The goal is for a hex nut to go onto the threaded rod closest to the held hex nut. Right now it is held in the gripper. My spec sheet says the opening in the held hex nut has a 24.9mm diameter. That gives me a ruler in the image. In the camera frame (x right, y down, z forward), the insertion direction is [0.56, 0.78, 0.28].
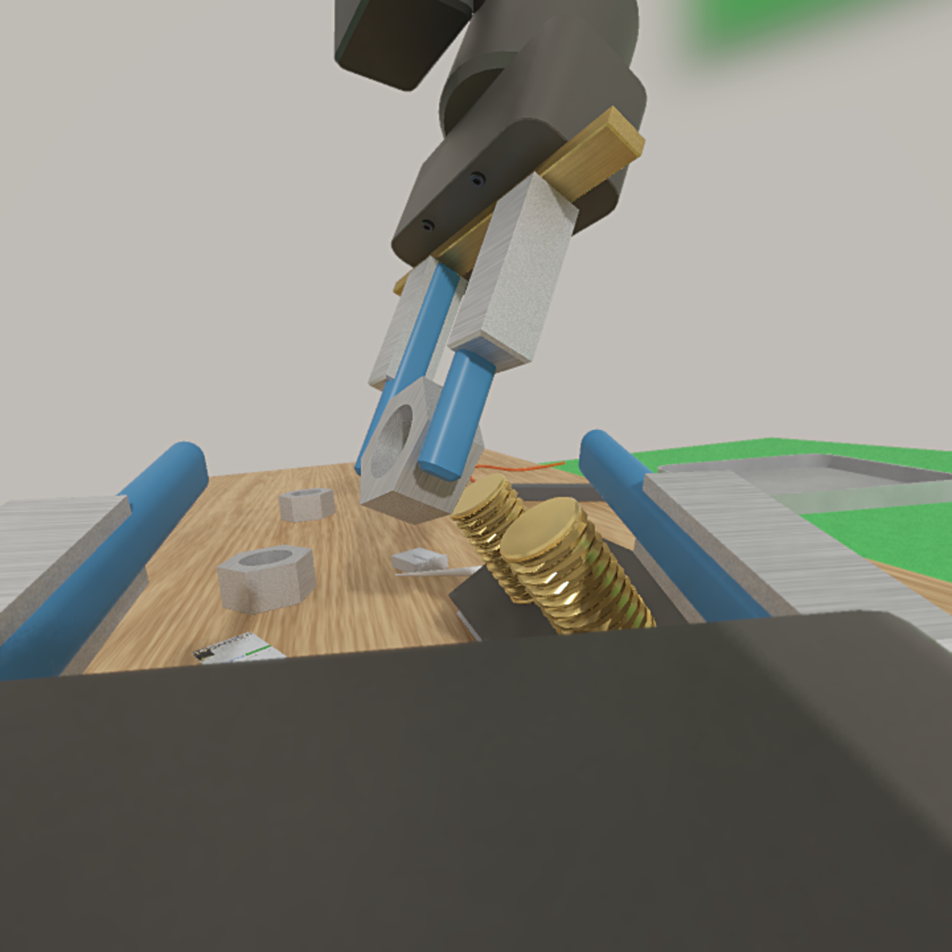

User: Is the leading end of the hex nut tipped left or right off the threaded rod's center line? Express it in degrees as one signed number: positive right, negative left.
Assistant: +26

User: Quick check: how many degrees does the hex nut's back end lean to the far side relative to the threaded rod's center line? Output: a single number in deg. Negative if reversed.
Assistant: -15

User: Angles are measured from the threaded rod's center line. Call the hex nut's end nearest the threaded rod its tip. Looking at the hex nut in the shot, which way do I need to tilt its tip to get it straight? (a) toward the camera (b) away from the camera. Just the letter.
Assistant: a

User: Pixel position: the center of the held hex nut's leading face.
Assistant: (445, 465)

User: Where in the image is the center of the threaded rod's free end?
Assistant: (475, 493)

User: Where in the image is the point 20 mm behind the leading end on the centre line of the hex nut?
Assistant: (392, 441)

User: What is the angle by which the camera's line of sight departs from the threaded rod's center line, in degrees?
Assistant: 72 degrees

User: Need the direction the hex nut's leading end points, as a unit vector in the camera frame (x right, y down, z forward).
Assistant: [0.79, 0.37, 0.48]

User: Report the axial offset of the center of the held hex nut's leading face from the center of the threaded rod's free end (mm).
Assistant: 14.2 mm

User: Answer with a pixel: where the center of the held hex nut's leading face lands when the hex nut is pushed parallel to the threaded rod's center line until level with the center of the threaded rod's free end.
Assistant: (469, 498)

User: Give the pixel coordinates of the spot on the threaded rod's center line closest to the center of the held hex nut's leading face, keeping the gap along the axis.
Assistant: (451, 460)
